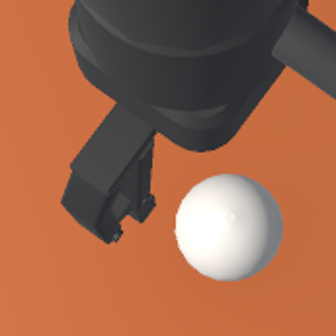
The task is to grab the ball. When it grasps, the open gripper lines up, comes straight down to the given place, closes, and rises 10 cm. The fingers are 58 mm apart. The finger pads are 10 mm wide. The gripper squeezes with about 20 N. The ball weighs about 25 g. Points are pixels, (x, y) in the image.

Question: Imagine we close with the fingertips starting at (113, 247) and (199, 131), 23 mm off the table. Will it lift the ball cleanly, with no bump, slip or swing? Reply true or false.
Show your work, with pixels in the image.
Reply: Way in: clear.
Between the pads: nothing. They close 6 mm to the side of it.
Answer: false
